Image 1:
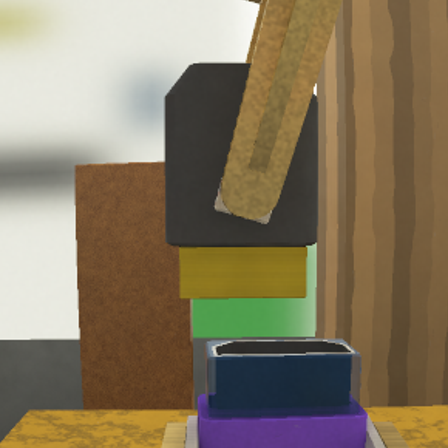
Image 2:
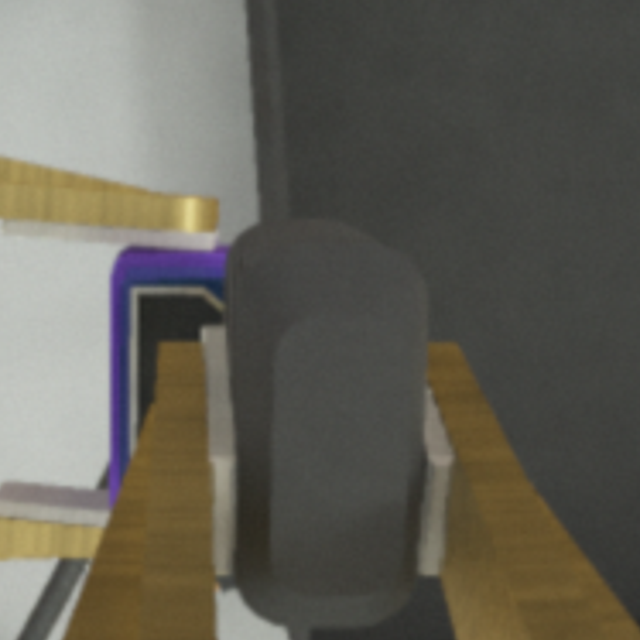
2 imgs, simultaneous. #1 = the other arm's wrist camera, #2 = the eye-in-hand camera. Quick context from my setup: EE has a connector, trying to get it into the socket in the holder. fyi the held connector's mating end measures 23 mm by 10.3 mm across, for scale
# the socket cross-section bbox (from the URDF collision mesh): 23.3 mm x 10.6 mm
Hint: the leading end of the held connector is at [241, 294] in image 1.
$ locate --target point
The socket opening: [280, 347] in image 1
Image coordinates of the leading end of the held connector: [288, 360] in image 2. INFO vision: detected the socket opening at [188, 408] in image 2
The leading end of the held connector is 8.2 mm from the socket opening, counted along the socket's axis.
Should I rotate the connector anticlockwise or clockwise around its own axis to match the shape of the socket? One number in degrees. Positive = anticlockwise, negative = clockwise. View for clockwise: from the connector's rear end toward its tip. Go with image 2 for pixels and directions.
0
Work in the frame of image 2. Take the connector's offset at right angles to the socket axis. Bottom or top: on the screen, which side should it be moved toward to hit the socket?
bottom
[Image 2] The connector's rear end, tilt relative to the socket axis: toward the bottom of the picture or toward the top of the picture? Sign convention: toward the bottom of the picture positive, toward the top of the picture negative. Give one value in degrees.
0
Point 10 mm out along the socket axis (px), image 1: [281, 291]
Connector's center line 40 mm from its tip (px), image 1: [240, 82]
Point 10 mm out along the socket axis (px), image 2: [190, 427]
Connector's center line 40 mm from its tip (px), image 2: [336, 450]
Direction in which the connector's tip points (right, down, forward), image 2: [0.03, -0.04, 1.00]
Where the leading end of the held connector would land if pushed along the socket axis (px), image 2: [282, 347]
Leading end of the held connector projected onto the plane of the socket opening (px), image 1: [241, 337]
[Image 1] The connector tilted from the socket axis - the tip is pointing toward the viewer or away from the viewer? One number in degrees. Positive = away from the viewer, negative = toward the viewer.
0
